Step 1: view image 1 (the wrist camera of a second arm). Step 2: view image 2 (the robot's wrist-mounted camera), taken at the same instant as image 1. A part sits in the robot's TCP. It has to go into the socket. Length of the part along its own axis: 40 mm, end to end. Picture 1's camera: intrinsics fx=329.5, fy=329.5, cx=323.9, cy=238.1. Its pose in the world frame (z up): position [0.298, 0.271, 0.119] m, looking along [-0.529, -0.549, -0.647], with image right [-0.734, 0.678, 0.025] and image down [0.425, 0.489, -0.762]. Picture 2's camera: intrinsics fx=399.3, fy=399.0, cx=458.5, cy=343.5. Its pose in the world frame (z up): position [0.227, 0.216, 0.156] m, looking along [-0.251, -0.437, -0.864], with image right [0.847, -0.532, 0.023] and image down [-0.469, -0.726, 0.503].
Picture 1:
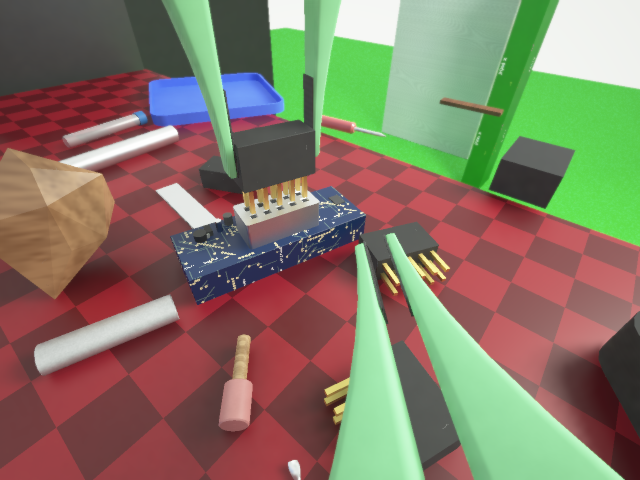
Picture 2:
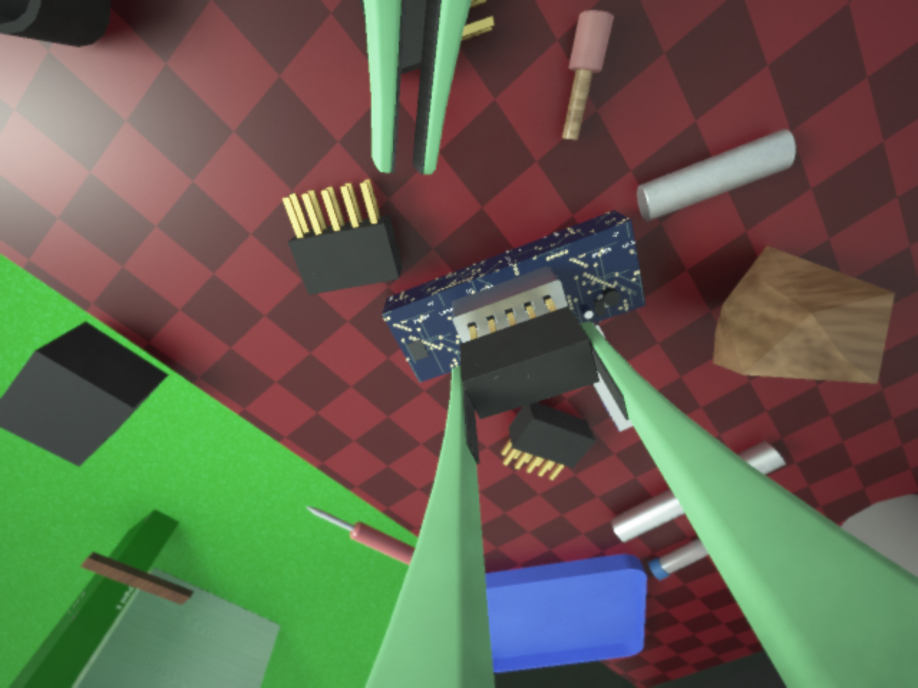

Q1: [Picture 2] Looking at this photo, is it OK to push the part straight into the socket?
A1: Yes. It's lined up and straight, so push it straight in.
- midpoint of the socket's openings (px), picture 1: (276, 204)
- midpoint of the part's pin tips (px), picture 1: (276, 200)
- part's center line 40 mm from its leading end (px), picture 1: (271, 132)
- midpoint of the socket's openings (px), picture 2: (512, 321)
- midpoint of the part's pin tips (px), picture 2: (513, 323)
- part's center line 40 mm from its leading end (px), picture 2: (531, 381)
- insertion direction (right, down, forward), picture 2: [-0.02, -0.50, 0.86]
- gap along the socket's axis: 0.0022 m
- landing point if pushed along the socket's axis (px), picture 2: (512, 321)
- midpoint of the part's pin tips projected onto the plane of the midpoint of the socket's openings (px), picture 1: (276, 204)
